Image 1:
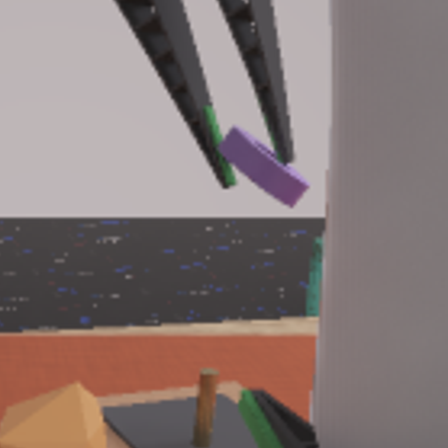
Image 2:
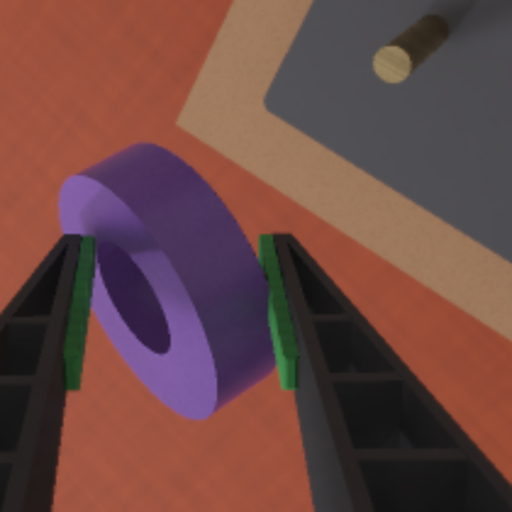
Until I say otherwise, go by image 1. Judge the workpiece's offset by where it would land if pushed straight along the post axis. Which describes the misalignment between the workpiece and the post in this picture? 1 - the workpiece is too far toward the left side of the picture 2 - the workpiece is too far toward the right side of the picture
2
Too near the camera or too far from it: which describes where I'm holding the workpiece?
Too far from it.
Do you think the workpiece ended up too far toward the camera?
No
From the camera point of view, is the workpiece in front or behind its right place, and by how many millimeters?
Behind, 6.1 mm
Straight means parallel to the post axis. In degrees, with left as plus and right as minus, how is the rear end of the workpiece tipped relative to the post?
-33.5°
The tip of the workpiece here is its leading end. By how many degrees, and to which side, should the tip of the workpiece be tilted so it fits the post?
33.5° to the right
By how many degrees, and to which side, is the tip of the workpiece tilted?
33.5° to the left
